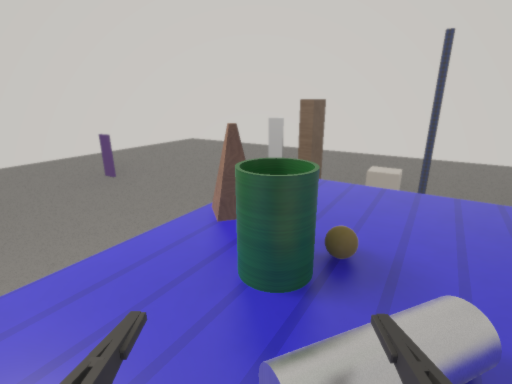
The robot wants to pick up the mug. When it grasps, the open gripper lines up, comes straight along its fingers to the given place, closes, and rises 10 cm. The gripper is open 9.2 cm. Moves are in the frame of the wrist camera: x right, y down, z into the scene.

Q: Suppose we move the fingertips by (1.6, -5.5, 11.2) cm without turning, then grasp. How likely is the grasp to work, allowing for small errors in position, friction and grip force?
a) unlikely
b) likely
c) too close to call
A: c
